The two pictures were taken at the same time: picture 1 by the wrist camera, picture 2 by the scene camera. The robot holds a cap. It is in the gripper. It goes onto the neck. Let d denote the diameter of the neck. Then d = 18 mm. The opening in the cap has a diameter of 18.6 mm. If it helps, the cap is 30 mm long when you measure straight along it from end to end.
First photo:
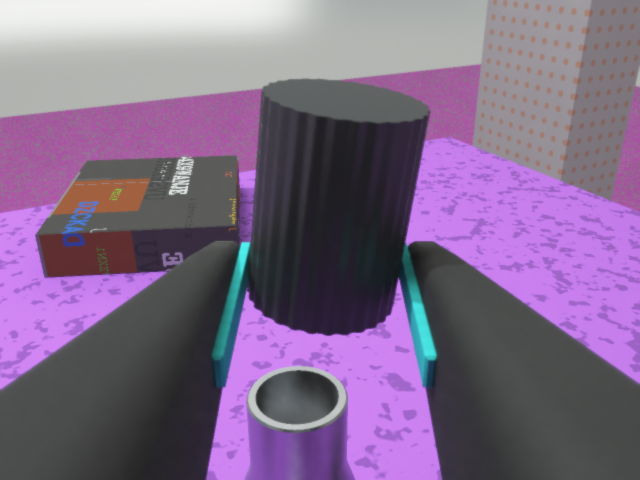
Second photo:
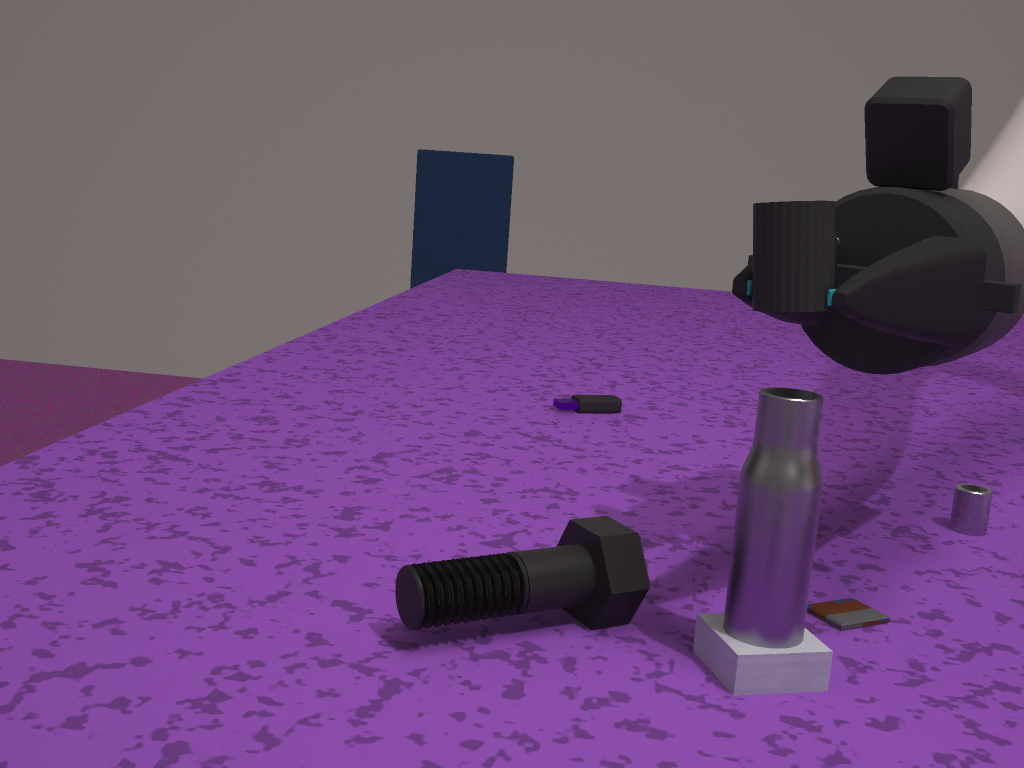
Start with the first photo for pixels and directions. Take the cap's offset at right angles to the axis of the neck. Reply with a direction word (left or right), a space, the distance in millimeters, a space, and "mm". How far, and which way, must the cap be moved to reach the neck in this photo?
left 4.1 mm
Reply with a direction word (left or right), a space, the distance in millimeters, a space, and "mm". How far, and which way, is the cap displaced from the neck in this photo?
right 4.1 mm
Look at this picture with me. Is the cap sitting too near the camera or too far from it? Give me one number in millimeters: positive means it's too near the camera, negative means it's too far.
+4.4 mm
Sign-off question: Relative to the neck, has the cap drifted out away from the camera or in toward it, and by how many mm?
In toward the camera, 4.4 mm
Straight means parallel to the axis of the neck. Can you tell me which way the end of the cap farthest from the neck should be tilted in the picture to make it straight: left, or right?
Left
